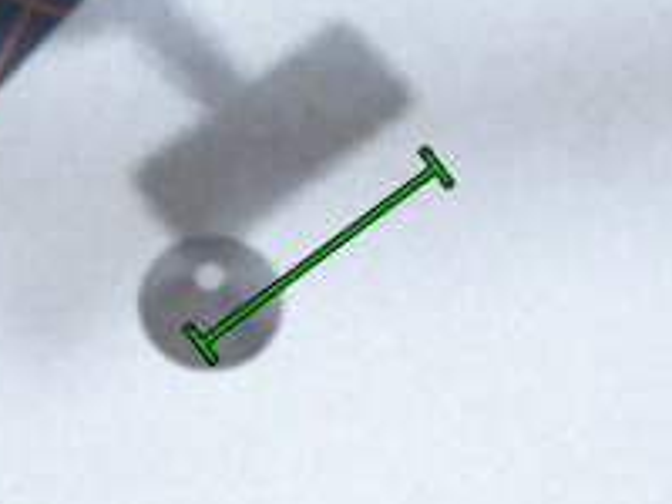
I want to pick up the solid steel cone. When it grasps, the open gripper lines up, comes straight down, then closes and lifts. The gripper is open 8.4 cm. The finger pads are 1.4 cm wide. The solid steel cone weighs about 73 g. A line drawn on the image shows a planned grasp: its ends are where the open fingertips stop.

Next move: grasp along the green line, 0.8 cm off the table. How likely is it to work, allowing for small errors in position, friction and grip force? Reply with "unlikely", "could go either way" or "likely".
unlikely
